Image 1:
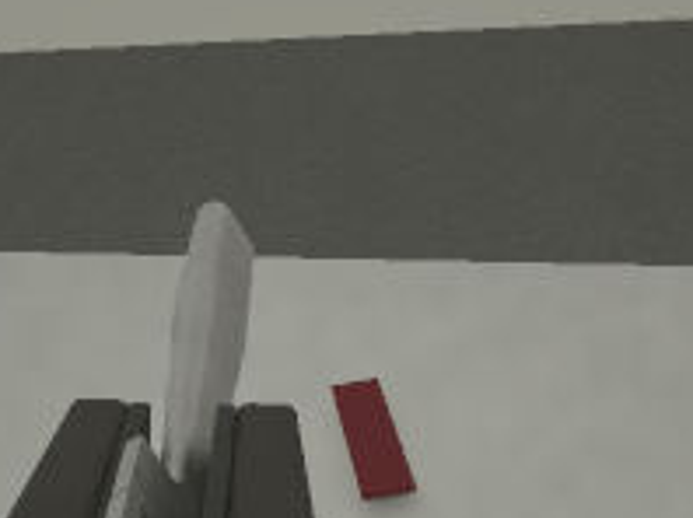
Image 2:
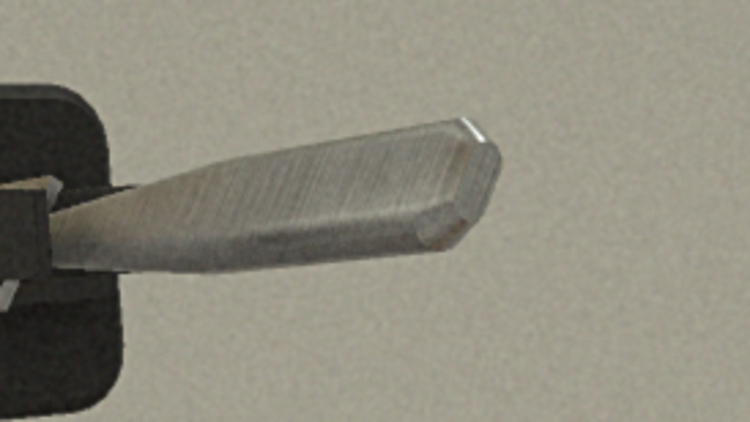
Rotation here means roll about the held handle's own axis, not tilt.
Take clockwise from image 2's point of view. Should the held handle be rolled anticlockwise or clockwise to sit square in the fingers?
anticlockwise

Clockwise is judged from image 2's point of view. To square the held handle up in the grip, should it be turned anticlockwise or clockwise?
anticlockwise
